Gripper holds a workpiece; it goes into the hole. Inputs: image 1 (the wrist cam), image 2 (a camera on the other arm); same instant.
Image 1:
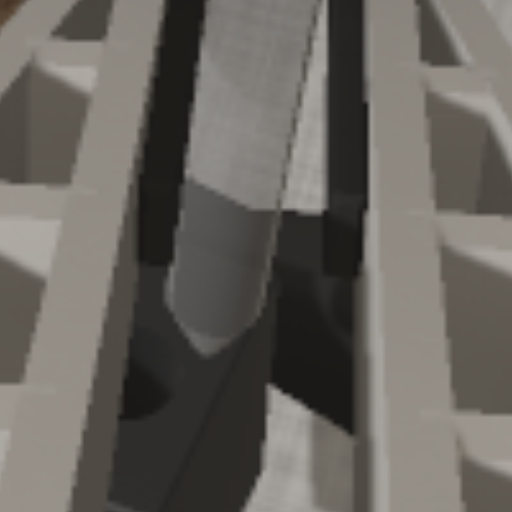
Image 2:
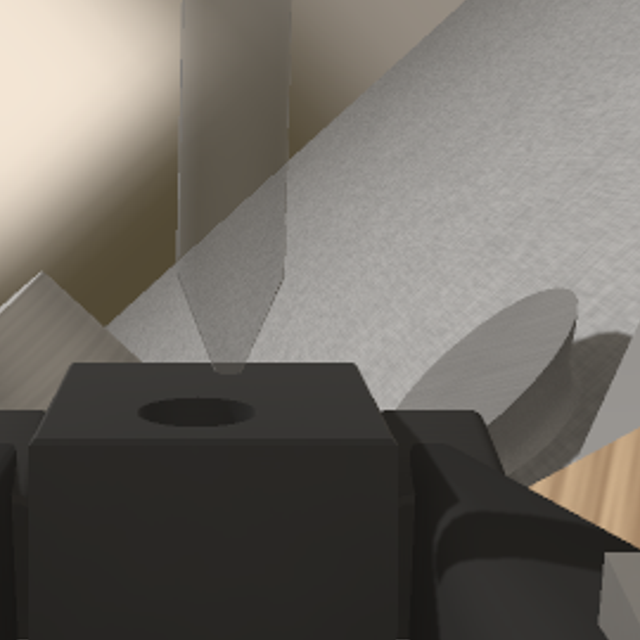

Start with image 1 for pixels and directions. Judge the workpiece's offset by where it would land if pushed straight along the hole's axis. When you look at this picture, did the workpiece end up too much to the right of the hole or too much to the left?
right
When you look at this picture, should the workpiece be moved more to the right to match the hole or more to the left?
left
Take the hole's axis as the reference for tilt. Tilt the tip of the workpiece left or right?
Right
